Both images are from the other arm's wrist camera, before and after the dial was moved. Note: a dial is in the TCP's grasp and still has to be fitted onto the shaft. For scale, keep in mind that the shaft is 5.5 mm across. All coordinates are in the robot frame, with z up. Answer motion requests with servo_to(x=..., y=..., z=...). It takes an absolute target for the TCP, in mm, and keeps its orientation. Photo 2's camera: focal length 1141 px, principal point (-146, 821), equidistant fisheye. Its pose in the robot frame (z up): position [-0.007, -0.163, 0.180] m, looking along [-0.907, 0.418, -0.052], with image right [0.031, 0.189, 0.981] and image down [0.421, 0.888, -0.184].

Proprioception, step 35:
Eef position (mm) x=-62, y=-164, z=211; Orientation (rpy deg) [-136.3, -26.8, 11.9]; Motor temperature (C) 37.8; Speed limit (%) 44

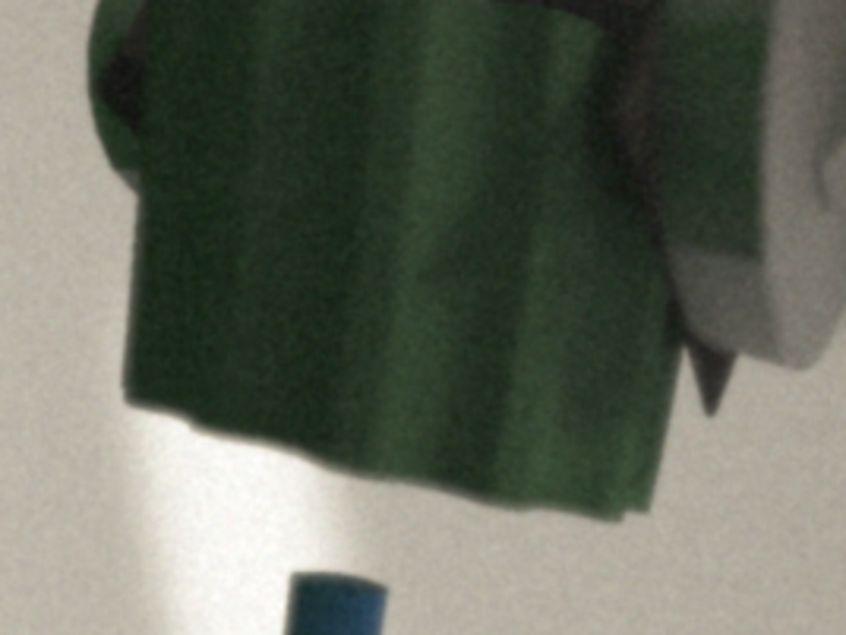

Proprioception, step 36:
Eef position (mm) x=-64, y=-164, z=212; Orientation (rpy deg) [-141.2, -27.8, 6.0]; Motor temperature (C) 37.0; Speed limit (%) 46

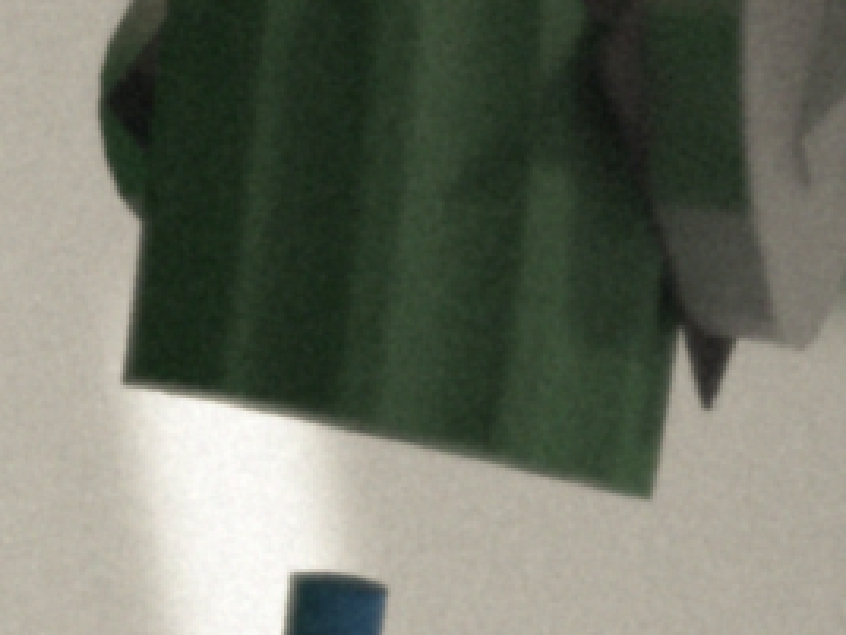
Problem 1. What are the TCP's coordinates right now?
x=-64, y=-164, z=212
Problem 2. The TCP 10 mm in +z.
servo_to(x=-64, y=-164, z=222)
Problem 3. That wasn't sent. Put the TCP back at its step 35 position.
servo_to(x=-62, y=-164, z=211)
